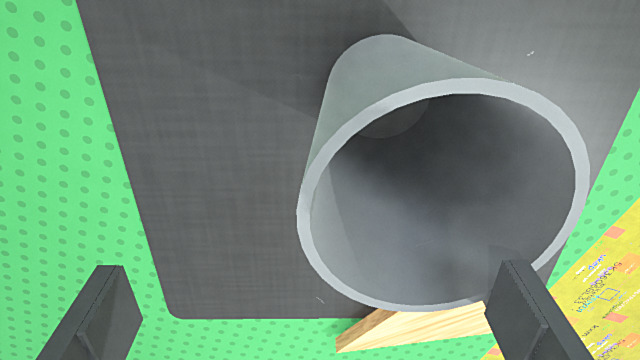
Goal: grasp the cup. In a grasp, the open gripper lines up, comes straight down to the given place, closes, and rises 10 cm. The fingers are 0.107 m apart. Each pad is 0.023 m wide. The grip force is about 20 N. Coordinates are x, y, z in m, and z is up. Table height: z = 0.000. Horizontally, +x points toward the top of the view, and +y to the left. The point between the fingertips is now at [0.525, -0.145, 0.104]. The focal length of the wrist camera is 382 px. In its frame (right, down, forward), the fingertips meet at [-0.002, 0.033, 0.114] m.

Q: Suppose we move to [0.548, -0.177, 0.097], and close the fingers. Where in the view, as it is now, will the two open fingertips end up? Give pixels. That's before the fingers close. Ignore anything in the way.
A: [236, 215] and [611, 211]

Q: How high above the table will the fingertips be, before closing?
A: 0.097 m

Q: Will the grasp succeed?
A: Yes.

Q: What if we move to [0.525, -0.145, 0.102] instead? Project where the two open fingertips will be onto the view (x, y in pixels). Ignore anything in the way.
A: [137, 287] and [489, 282]
